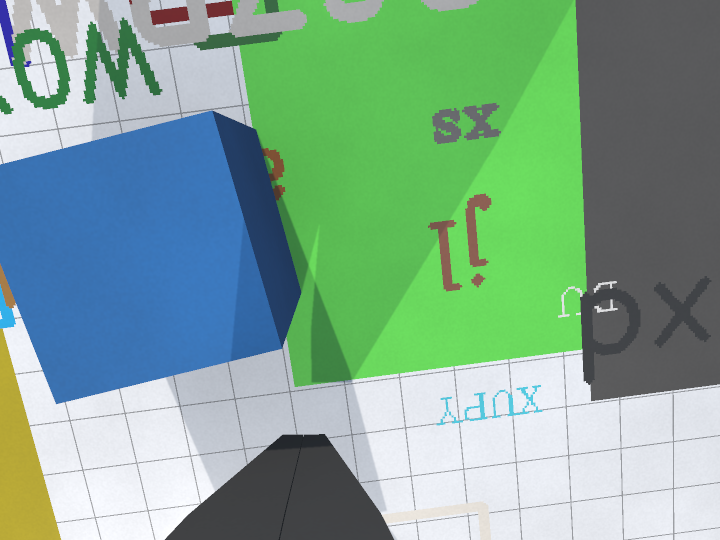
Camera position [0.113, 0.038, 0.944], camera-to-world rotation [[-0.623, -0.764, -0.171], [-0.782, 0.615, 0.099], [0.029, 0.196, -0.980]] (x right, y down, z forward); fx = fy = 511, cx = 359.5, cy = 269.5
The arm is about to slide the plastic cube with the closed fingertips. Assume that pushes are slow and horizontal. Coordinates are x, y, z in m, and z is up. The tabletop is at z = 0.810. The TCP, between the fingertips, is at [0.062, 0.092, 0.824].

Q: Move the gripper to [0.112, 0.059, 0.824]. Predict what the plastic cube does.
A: It slides, and turns counterclockwise by about 45° (seen from above).

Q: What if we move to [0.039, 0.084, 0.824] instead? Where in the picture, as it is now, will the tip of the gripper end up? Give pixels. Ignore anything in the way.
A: [385, 500]
